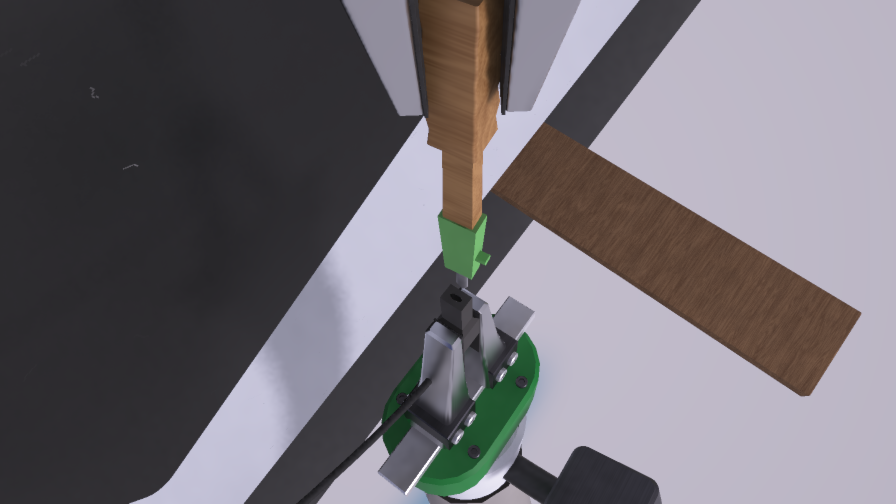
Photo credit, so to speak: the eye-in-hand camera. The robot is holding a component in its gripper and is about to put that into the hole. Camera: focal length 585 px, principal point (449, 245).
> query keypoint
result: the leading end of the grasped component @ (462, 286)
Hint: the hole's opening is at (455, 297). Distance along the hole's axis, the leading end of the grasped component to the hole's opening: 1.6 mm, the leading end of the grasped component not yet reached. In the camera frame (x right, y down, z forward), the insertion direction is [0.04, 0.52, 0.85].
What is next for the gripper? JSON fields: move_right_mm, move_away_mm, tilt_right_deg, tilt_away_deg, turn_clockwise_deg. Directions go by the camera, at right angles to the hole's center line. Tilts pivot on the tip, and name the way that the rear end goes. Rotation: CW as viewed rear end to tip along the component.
{"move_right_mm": -1.9, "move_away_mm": -2.5, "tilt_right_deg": -1, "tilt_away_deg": 1, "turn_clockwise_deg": 7}

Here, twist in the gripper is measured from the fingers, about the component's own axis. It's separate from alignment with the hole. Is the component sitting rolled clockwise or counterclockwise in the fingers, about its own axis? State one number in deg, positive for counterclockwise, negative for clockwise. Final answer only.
-30

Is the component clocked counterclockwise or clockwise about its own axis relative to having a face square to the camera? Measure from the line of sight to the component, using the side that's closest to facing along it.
Clockwise
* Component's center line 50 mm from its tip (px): (462, 180)
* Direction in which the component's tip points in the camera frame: [0.02, 0.51, 0.86]
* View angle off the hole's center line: 26°
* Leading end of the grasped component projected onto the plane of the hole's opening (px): (462, 289)
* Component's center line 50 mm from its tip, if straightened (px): (457, 177)
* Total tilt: 2°
